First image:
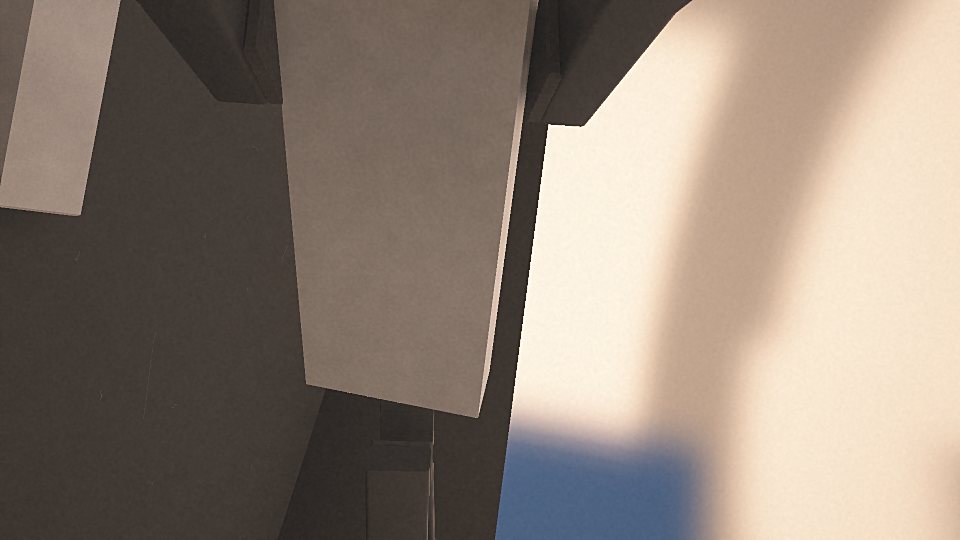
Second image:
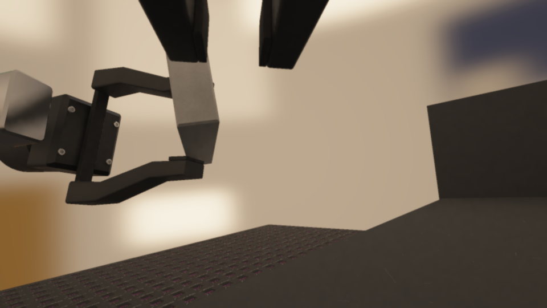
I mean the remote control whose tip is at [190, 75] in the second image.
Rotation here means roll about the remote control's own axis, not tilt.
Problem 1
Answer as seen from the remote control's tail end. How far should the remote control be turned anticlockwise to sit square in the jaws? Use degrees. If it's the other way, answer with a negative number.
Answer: 16
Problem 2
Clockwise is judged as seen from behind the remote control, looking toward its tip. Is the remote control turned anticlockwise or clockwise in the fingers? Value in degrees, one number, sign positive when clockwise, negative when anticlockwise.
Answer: 16
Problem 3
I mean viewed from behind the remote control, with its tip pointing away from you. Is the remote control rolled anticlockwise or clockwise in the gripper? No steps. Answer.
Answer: Clockwise
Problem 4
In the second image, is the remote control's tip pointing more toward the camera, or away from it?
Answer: Toward
